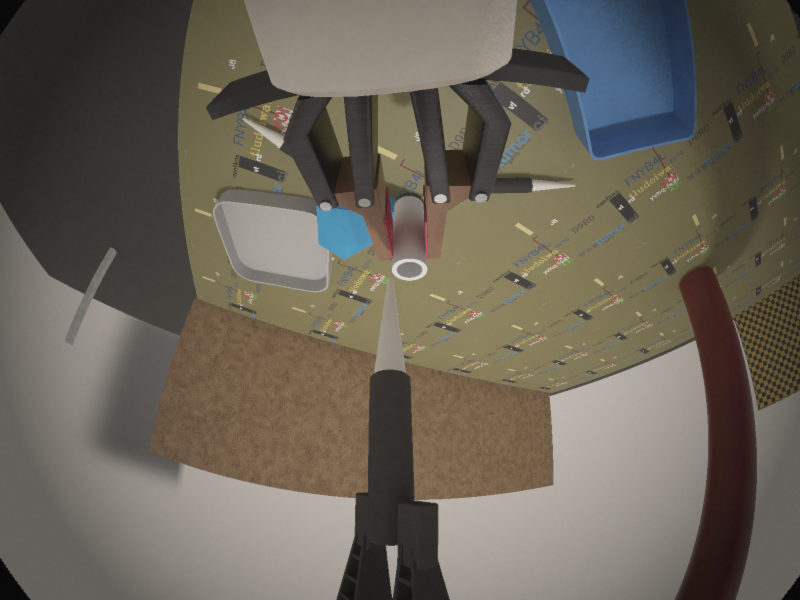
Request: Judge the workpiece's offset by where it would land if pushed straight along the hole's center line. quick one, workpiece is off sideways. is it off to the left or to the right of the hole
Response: to the left

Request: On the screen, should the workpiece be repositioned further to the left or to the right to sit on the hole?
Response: It should be repositioned further to the right.

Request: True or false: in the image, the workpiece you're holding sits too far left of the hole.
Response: True

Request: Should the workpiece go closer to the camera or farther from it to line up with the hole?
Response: Farther

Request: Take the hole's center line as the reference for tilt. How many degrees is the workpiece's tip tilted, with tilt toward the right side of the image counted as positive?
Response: -2°

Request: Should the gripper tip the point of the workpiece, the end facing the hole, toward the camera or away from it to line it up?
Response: Toward the camera

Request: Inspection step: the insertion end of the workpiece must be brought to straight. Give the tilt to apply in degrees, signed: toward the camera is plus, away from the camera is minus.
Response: 4°
